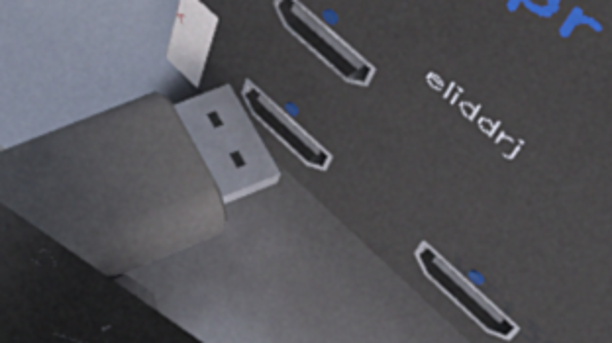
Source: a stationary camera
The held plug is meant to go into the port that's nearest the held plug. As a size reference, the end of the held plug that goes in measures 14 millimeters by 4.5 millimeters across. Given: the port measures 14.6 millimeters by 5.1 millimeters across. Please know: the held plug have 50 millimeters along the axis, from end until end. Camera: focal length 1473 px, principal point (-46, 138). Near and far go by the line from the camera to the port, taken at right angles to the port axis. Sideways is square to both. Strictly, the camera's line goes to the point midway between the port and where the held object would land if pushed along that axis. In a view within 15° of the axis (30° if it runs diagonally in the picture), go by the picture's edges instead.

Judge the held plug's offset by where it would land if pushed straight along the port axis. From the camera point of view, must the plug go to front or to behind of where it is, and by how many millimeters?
To behind, 7 mm

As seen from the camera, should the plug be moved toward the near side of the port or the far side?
far

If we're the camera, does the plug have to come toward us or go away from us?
away from us

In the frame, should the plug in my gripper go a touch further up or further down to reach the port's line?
down

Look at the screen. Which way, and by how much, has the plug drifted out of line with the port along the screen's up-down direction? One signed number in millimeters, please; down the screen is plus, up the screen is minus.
-2 mm

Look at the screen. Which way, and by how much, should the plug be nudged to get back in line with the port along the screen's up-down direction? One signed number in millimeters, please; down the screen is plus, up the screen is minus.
+2 mm

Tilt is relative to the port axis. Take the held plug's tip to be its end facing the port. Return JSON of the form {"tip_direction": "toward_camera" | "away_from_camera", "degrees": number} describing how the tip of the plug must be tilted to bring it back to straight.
{"tip_direction": "away_from_camera", "degrees": 7}

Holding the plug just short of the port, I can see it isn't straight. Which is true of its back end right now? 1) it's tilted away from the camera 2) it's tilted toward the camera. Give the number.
1

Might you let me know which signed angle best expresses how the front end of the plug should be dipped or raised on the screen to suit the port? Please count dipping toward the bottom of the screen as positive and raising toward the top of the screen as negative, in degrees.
-16°

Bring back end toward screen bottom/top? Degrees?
Toward screen bottom, 16°

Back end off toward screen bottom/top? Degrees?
Toward screen top, 16°
